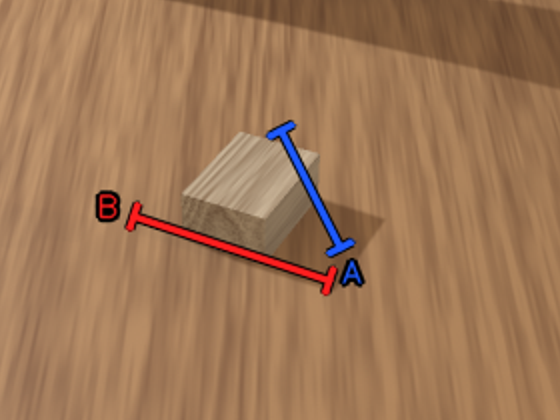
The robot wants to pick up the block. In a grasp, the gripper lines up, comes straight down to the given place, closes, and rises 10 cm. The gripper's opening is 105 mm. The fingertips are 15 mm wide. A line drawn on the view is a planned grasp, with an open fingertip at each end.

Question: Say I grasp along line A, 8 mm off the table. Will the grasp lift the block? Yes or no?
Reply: No
